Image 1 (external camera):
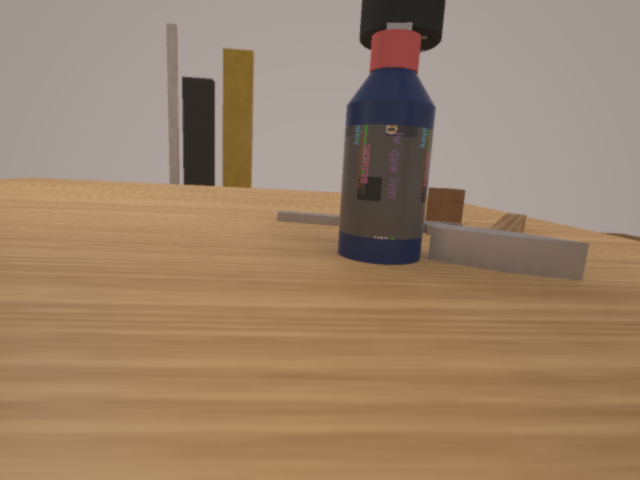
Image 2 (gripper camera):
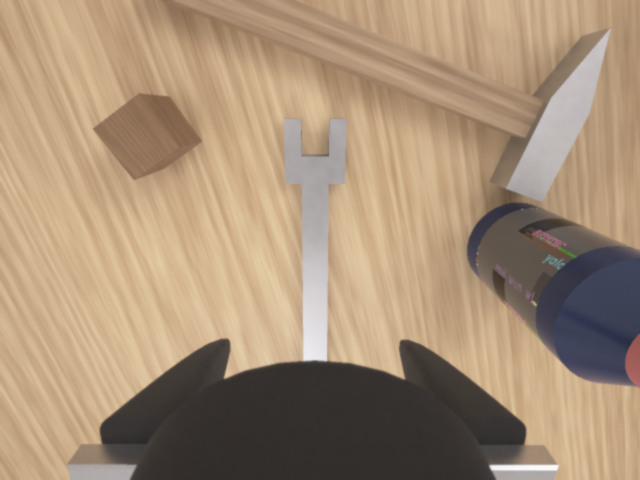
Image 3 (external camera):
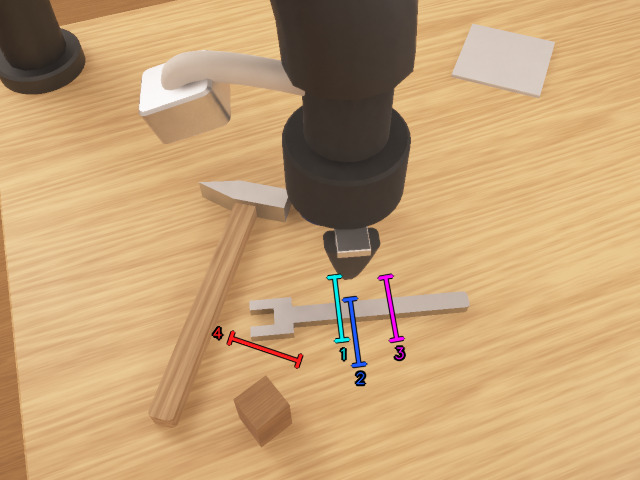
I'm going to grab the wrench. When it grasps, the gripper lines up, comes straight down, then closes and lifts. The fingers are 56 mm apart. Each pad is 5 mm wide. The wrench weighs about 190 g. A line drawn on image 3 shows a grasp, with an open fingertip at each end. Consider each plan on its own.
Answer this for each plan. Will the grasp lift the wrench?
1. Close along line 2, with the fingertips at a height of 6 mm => Yes.
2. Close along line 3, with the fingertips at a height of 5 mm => Yes.
